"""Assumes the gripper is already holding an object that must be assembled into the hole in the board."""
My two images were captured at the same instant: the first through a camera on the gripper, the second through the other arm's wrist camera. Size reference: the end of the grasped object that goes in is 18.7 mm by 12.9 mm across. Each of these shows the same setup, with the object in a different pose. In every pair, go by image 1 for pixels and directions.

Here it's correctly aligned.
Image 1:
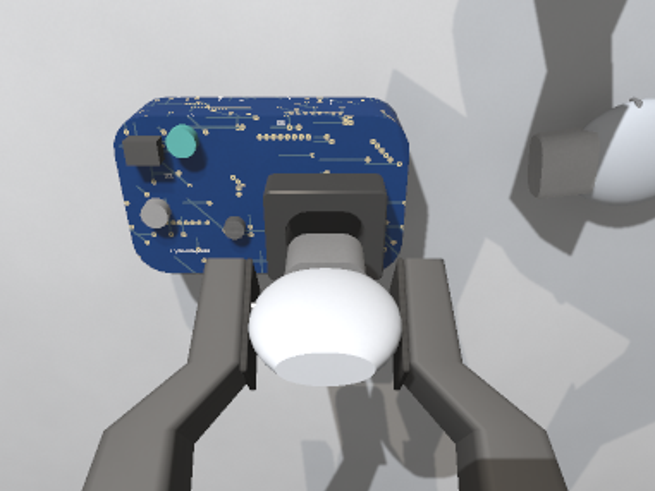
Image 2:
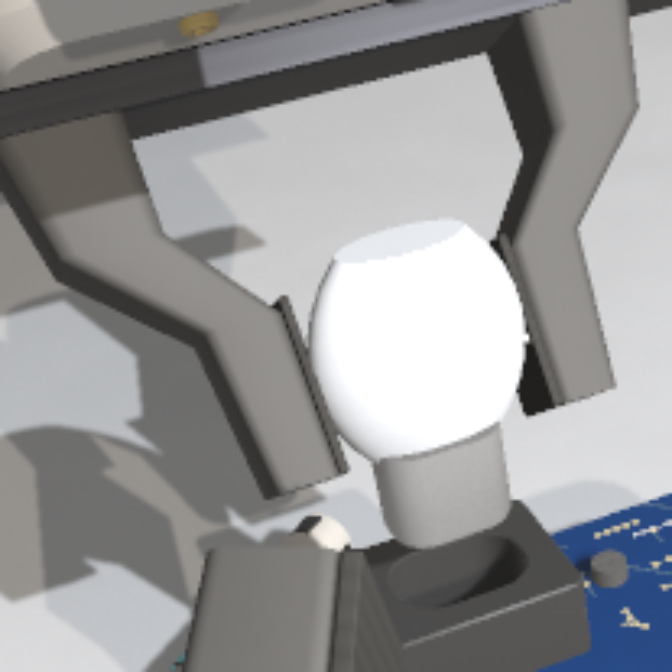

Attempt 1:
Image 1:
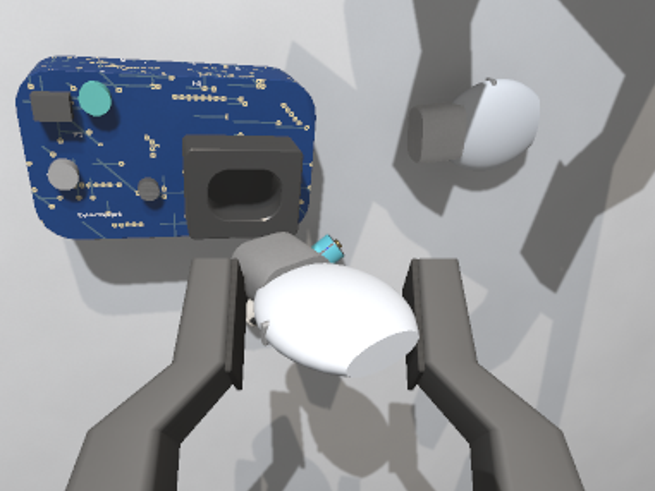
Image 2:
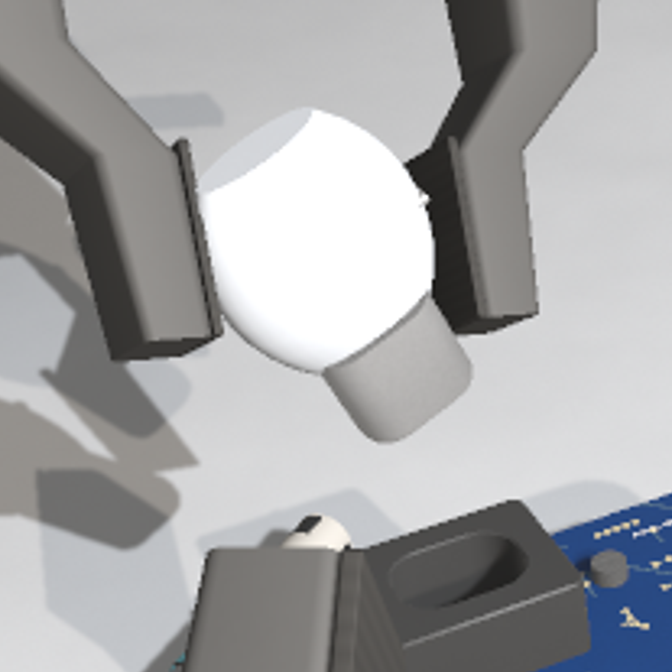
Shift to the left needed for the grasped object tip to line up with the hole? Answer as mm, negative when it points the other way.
-2.2
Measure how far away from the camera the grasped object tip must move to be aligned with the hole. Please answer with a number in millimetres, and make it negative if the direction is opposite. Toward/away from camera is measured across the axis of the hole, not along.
-5.3
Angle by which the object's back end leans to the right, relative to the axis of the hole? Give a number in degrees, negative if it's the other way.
19
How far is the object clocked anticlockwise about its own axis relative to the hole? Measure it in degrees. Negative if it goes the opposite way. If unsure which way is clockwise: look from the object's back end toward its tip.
5
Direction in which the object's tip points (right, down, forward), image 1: [-0.58, -0.46, 0.67]

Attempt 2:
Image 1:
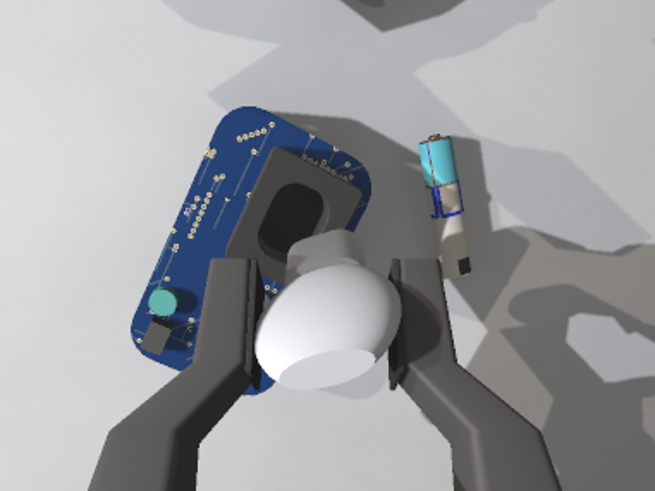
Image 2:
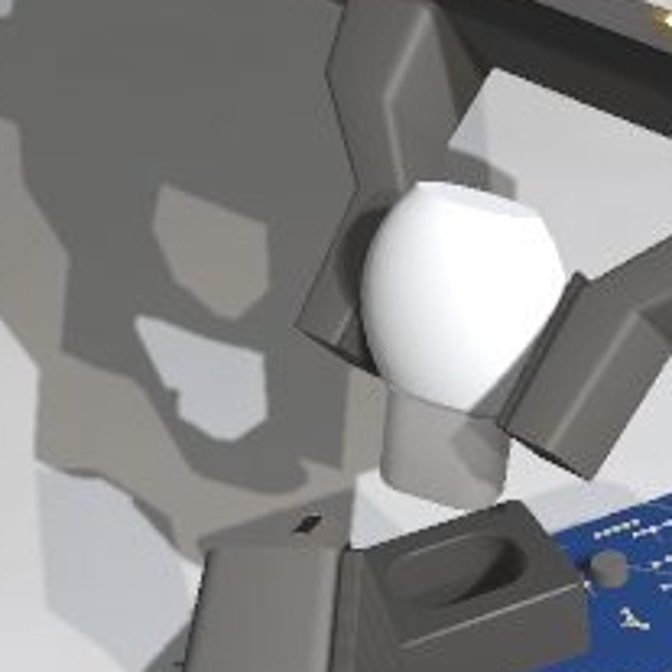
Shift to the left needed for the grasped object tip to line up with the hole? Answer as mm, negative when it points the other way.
7.4
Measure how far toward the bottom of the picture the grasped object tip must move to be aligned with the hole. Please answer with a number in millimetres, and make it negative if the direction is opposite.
-6.6
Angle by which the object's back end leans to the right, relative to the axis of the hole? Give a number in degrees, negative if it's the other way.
-6
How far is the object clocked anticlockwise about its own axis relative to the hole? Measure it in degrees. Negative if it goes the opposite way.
-44
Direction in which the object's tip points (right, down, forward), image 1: [0.00, -0.55, 0.84]

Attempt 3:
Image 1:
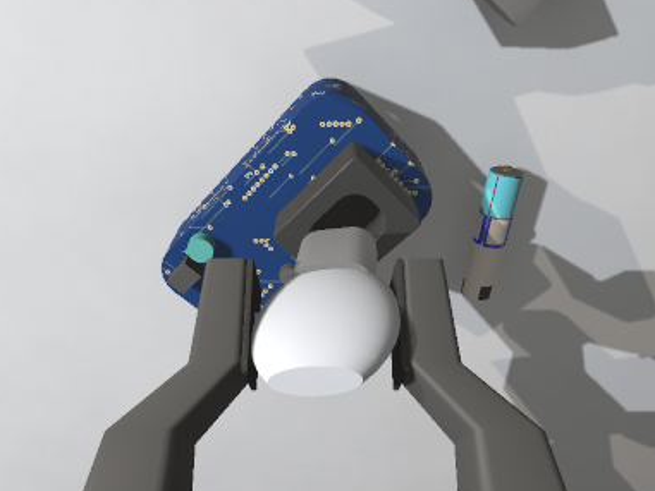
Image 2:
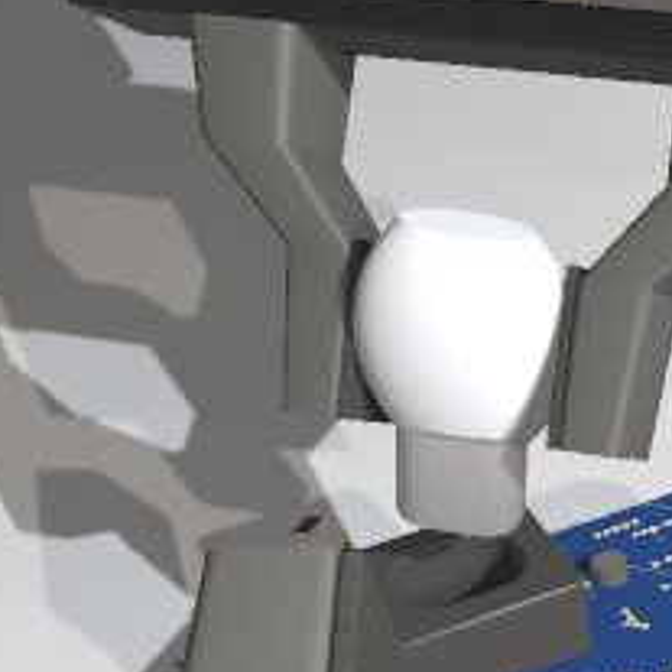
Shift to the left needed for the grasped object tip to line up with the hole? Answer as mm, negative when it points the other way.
-2.2
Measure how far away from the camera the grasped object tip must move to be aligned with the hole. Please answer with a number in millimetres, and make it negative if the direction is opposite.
0.3
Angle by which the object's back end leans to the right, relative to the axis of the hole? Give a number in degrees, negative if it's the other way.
-7
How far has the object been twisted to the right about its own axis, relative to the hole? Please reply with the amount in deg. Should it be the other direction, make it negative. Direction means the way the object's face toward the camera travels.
34
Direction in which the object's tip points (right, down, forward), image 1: [0.12, -0.63, 0.77]
